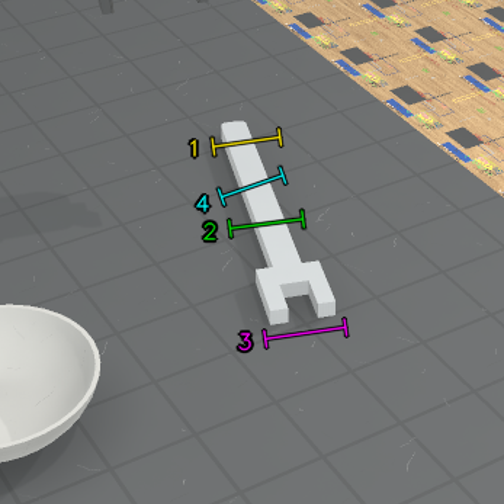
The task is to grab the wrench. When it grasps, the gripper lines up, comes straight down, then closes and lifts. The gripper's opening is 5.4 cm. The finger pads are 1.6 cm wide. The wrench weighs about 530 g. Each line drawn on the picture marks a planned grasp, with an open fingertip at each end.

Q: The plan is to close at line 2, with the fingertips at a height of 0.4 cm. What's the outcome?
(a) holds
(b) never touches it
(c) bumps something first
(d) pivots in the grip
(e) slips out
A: a
